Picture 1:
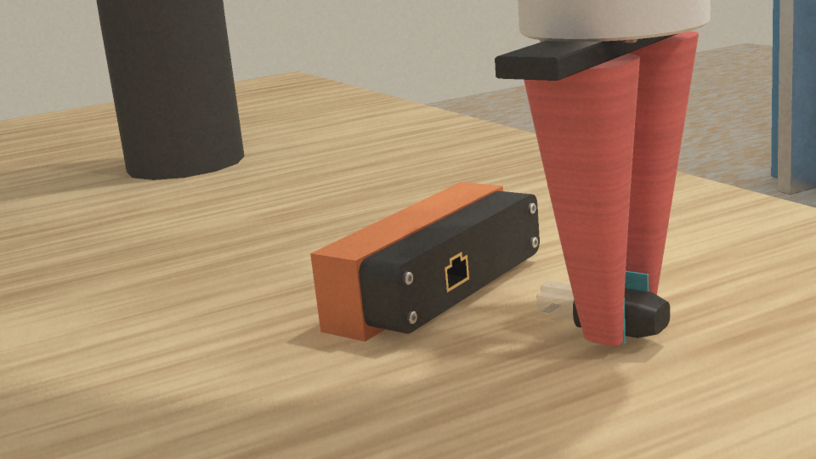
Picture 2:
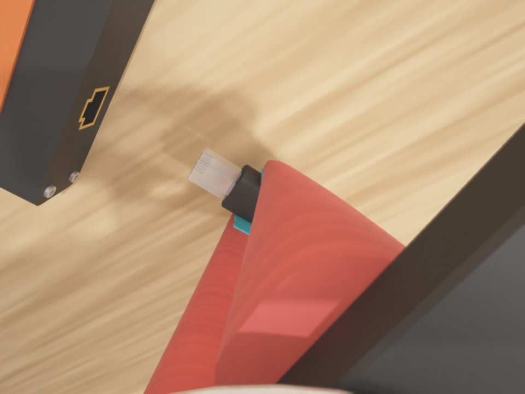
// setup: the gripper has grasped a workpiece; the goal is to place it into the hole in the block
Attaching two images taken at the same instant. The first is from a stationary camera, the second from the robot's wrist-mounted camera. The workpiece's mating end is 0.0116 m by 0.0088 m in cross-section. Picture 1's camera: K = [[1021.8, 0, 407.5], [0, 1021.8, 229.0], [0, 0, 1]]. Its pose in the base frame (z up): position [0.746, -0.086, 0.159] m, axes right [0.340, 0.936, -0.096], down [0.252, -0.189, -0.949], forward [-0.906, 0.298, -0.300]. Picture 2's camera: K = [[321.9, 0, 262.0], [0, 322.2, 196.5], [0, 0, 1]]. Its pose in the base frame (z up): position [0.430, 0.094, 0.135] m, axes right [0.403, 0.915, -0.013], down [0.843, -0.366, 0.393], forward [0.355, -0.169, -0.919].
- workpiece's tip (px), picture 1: (545, 298)
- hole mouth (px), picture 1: (457, 273)
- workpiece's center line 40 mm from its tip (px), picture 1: (654, 316)
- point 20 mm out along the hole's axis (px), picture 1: (504, 280)
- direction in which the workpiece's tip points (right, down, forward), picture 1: [-0.80, -0.11, 0.60]
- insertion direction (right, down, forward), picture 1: [-0.80, -0.10, 0.59]
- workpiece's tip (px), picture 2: (196, 162)
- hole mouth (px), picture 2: (94, 107)
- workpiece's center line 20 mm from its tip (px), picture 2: (245, 191)
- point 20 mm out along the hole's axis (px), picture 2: (151, 141)
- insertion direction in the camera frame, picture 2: [-0.84, -0.50, -0.20]
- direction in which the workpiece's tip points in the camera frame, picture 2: [-0.84, -0.51, -0.21]
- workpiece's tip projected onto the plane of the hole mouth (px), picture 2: (100, 106)
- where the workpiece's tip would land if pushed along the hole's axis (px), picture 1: (458, 283)
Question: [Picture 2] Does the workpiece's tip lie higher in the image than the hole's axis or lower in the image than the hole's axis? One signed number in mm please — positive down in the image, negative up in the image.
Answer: -1
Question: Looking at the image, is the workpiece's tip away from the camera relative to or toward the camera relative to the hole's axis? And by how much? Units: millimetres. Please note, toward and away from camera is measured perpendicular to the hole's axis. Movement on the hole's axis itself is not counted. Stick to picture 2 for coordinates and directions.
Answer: away, 4 mm
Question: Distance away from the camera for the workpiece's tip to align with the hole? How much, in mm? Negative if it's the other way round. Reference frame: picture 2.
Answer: -4
